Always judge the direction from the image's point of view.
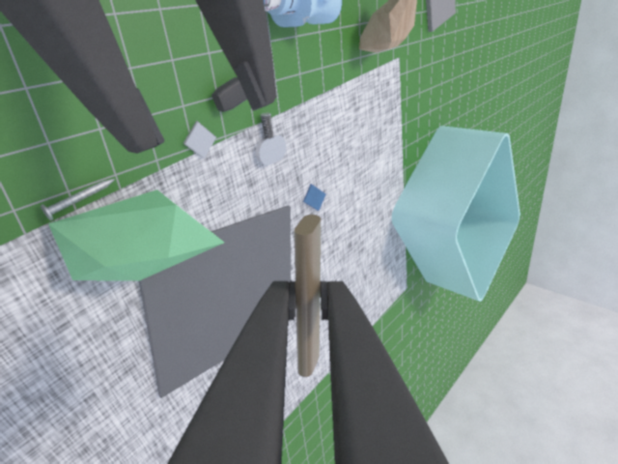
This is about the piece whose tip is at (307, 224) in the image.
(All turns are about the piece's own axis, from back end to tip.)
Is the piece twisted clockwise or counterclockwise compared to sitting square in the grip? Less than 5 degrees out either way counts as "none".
clockwise
